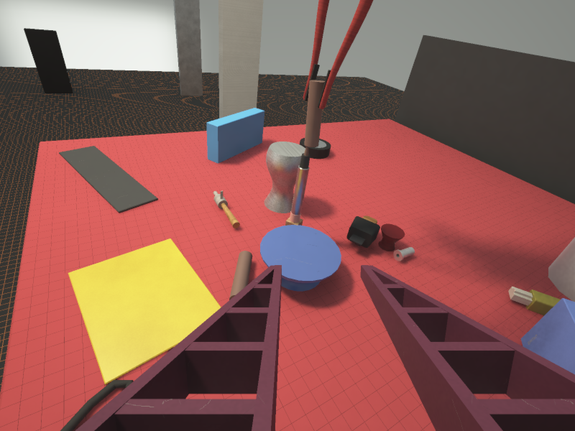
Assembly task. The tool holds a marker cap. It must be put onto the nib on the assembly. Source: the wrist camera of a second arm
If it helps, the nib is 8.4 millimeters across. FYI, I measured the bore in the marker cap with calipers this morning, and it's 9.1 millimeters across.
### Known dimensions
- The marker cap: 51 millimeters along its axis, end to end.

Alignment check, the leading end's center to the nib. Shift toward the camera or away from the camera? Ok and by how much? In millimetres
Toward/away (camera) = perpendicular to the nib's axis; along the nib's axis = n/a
Can't tell exactly from this view: probably between 5.0 mm toward and 5.0 mm away. I'd look again from closer, or from another side.
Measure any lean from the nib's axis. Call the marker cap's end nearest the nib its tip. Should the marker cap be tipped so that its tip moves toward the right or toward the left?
Its tip should move toward the left.
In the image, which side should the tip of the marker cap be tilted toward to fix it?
Left
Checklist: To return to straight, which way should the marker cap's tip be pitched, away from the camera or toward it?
The tip should be pitched 4.7° away from the camera.
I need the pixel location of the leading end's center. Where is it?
[311, 145]
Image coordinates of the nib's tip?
[307, 146]
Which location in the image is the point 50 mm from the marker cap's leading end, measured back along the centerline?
[317, 82]
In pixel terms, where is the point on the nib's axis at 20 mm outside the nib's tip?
[311, 124]
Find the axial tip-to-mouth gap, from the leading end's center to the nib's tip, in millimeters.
1.3 mm
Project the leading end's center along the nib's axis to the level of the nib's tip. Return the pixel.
[311, 146]
